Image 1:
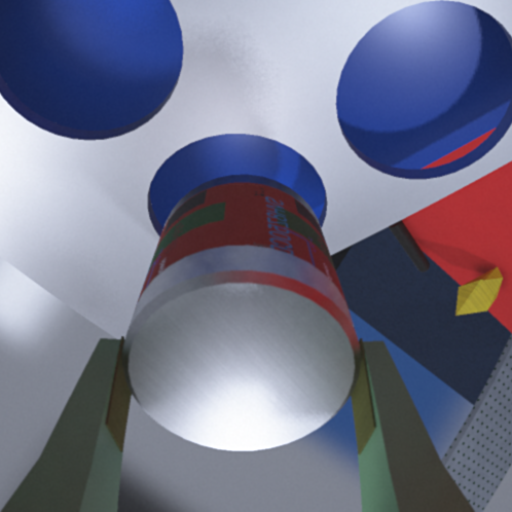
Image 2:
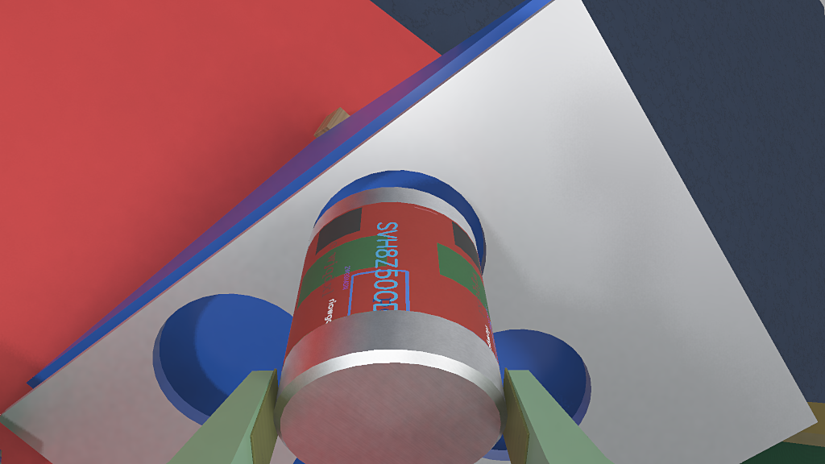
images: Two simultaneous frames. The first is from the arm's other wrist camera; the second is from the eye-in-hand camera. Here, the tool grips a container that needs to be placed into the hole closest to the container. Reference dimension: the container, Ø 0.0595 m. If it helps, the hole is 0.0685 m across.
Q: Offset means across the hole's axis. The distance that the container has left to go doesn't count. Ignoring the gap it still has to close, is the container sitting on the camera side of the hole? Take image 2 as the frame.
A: Yes
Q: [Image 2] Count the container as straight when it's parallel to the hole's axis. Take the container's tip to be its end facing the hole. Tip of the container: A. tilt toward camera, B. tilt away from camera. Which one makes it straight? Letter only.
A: B
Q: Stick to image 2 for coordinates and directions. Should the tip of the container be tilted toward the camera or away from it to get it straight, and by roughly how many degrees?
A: Away from the camera, 18°
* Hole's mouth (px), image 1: (237, 210)
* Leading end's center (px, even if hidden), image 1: (242, 249)
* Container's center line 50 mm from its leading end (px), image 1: (241, 331)
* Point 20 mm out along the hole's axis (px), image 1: (236, 248)
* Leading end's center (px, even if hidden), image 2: (392, 253)
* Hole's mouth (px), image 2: (398, 256)
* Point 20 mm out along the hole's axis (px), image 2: (398, 278)
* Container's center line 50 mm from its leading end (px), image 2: (391, 368)
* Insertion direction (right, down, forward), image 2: [-0.03, -0.34, 0.94]
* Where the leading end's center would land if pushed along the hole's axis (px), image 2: (392, 239)
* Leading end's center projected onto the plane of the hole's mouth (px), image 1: (242, 224)
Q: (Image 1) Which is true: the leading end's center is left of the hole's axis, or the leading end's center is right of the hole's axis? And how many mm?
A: Right, 2.2 mm
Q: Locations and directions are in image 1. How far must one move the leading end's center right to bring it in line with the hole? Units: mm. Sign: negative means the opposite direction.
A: -2.2
